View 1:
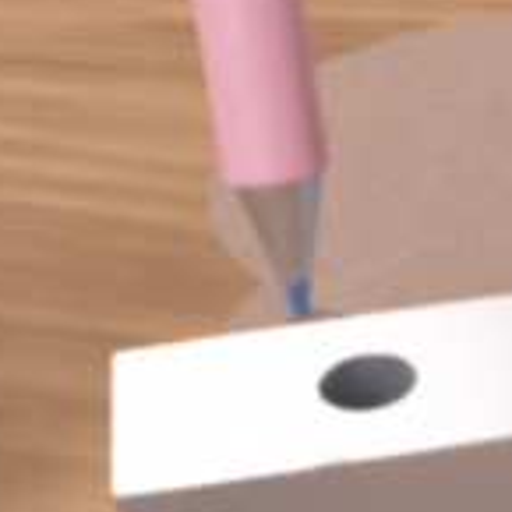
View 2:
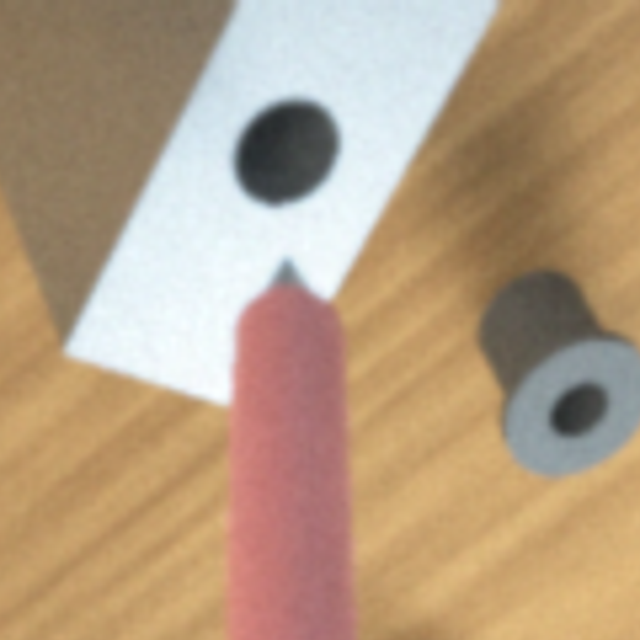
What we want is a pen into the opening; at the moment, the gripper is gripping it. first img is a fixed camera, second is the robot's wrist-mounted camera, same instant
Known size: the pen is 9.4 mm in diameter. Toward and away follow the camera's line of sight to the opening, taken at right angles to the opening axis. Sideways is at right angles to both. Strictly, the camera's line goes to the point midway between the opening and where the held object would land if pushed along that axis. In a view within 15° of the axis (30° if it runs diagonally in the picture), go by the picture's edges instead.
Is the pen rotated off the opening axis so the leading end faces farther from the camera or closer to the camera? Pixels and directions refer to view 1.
closer

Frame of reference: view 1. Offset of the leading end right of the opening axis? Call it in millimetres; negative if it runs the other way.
-4.9

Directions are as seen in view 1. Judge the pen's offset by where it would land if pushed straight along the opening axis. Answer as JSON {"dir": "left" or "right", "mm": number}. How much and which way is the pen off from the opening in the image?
{"dir": "left", "mm": 4.9}
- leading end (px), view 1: [301, 316]
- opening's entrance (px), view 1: [367, 382]
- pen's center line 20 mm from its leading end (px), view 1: [264, 96]
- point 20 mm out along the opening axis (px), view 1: [336, 197]
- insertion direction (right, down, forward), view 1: [0.10, 0.77, 0.63]
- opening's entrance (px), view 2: [286, 153]
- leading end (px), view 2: [287, 262]
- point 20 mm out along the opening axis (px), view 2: [358, 298]
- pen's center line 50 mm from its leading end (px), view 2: [290, 595]
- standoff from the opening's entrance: 8.2 mm
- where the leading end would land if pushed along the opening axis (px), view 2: [259, 203]
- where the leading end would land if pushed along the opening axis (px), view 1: [314, 389]
